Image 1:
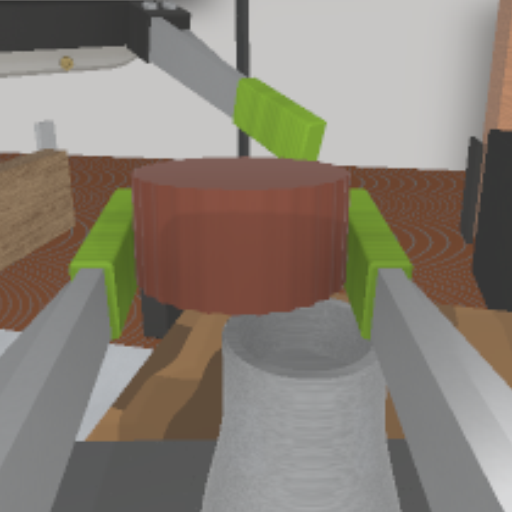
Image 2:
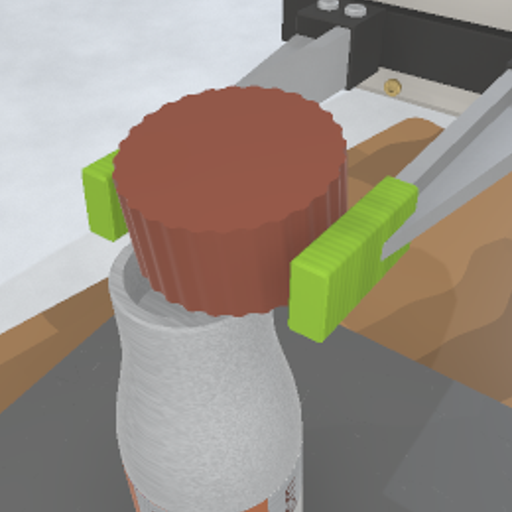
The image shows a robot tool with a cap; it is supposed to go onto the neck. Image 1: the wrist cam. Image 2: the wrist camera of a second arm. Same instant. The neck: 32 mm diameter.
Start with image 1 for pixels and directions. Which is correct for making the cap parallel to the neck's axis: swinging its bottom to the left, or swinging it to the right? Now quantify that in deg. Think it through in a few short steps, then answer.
Bottom at (240, 271)
10 mm back along its center line: (240, 218)
If it were straight, that would be at (240, 220)
The difference has a component of 0.5 px to the right
At about 5.6 px/mm, that's 0.5 / 5.6 = 0.1 mm
Its rear end leans asin(0.1 / 10) = 1° that way, so its bottom points to the left
Answer: right, 1 deg

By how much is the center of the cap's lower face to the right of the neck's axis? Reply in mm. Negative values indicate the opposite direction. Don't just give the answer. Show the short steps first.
Bottom at (240, 271), neck at (304, 330)
Gap along the axis ≈ 13.4 mm
Pushed straight on, it lands at (241, 336)
Its miss has a component of 62.6 px to the left
Scale that way ≈ 5.22 px/mm
Offset = 62.6 / 5.22 = 12.0 mm
Answer: -12.0

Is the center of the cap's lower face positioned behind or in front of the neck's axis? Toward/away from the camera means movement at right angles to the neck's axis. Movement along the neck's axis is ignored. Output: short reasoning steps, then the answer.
Image 1: bottom at (240, 271), neck at (304, 330)
Image 2: bottom at (241, 234), neck at (189, 269)
Let g be the gap along the axis, d the offset away from image 1's camera, and s the offset to the right in image 1
s ≈ -12.0 mm
In image 1 it looks 9.8 mm out along the axis: 0.86 g + 0.51 d + 0.03 s = 9.8
In image 2 it looks 4.8 mm out along the axis: 0.73 g - 0.45 d + 0.51 s = 4.8
Solving: g = 13.4 mm, d = -2.6 mm
Answer: in front

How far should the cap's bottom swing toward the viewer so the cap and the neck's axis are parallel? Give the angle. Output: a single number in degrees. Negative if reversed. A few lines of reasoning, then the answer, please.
If it were straight, the cap would be seen about 66° from end-on
It's seen about 70° from end-on
Its rear end leans 70 - 66 = 4° away from the viewer, so its bottom points toward the viewer
Answer: -4

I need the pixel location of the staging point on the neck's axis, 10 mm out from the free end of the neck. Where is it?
(305, 283)

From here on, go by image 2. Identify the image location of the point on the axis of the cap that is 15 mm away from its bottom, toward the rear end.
(231, 169)

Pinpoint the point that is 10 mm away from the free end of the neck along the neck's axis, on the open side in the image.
(184, 230)

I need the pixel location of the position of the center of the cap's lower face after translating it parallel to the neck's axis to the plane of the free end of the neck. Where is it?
(244, 287)
